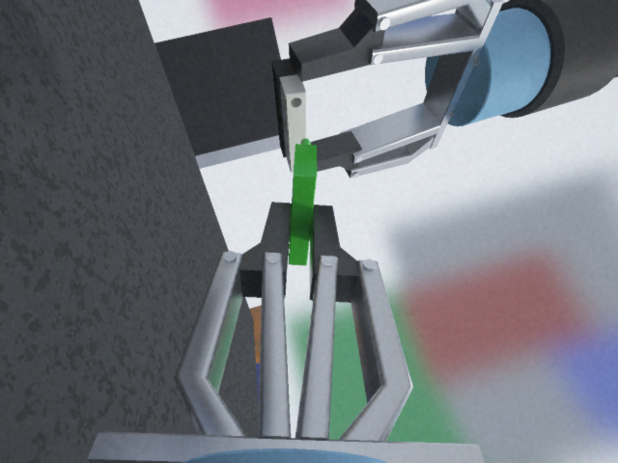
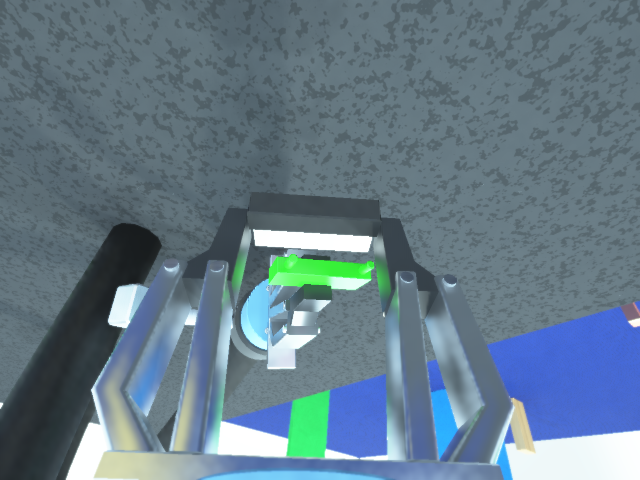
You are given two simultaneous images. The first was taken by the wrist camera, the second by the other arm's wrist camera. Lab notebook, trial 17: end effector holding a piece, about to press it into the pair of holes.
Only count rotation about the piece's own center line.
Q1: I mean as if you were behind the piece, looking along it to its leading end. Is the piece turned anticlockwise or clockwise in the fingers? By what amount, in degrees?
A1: 0°
